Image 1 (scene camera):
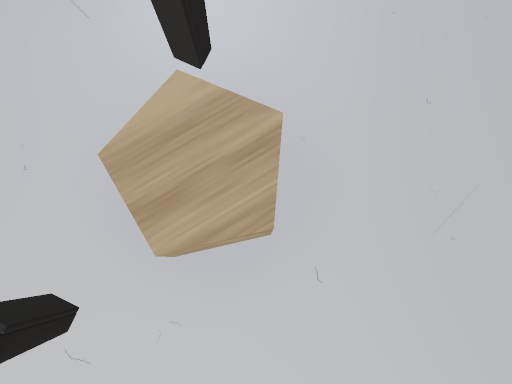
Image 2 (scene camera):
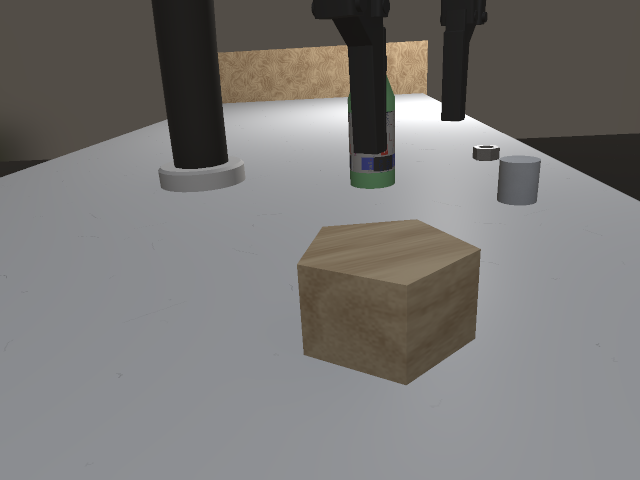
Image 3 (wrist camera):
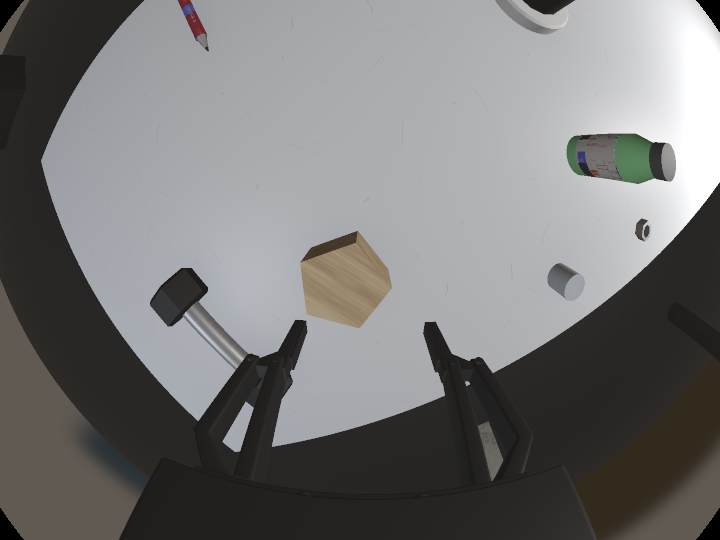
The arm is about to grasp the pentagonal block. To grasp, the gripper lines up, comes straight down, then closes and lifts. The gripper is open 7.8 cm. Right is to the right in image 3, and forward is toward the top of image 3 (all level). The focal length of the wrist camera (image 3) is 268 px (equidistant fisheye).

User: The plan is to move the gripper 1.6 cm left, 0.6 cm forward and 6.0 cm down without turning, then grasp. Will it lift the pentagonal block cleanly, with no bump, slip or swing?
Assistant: Yes.
